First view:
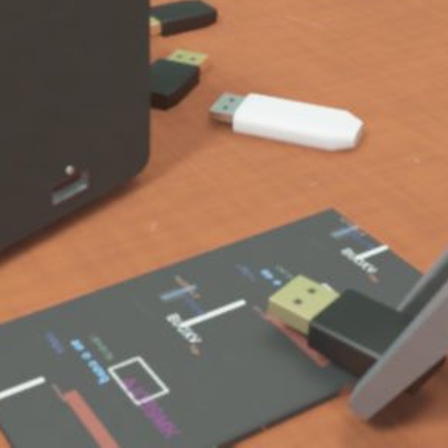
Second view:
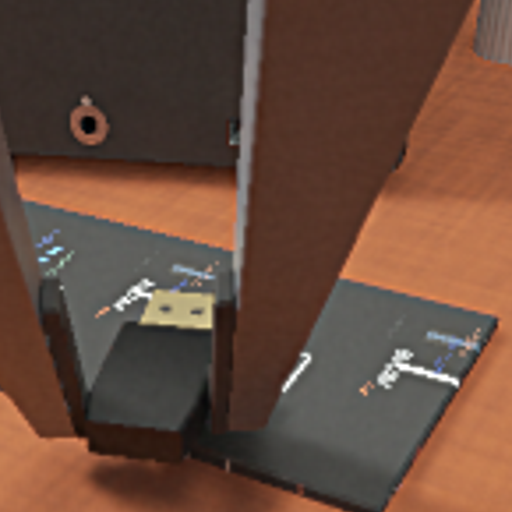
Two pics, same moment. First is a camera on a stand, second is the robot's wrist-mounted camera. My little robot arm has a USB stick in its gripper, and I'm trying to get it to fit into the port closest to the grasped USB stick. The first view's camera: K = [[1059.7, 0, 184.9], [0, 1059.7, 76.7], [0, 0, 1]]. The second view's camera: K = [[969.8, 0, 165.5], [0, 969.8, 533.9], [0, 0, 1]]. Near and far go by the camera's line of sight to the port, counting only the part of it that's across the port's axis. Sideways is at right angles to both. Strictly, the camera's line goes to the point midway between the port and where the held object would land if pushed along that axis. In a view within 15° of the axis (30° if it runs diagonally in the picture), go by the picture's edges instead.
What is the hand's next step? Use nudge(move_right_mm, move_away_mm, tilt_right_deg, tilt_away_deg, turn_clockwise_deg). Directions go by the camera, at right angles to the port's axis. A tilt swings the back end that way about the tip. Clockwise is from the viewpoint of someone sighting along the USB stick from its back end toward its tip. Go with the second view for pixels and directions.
nudge(-0.1, -0.1, 0, 0, 0)
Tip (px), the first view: (283, 294)
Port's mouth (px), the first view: (70, 187)
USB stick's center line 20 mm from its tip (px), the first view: (358, 331)
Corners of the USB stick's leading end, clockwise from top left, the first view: (268, 298), (299, 274), (298, 290), (267, 314)
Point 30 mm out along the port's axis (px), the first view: (154, 229)
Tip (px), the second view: (189, 303)
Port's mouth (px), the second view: (257, 134)
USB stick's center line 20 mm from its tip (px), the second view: (161, 372)
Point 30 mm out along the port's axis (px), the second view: (231, 196)
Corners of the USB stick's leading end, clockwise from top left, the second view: (154, 289), (224, 295), (224, 318), (155, 312)
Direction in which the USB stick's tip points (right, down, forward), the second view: [0.23, -0.69, 0.68]
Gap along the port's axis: 69 mm
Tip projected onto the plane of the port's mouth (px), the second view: (257, 134)
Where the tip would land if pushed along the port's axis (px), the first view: (70, 187)
